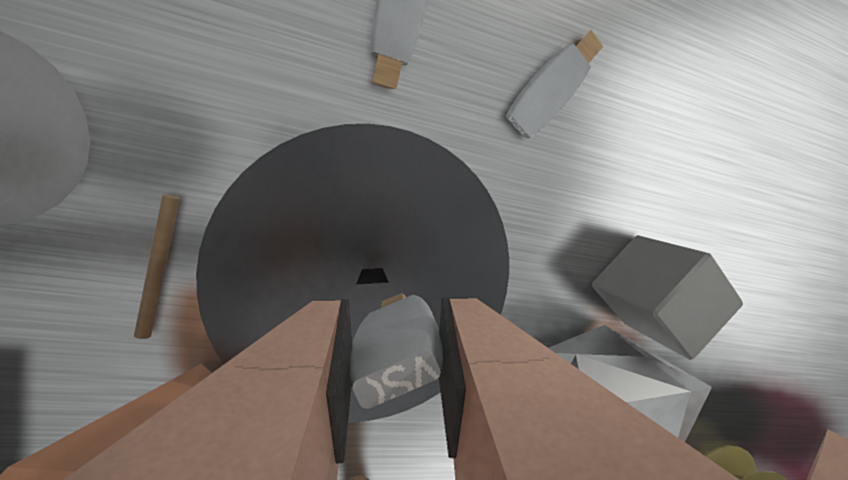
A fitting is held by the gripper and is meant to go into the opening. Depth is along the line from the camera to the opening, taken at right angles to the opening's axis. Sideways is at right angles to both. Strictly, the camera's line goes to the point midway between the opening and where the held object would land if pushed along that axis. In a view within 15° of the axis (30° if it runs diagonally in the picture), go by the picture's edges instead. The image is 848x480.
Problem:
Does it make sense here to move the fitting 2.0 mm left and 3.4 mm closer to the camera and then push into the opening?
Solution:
No. Swing the fitting's back end 6.6° right and 11.2° farther from the camera, pivoting on its tip. Turn it 22.5° clockwise, as seen from its back end. Then make that move, and push it straight in.
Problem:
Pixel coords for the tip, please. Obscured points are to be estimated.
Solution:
(394, 303)
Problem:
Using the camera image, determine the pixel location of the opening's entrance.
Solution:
(372, 276)
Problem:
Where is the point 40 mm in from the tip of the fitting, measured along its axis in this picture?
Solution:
(396, 362)
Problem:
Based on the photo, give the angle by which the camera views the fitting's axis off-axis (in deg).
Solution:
13.9°
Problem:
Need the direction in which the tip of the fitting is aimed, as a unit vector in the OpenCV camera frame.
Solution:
[-0.08, -0.09, 0.99]
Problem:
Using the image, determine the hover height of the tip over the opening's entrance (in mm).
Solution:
18.1 mm
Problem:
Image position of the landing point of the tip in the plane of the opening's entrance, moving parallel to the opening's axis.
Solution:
(383, 282)
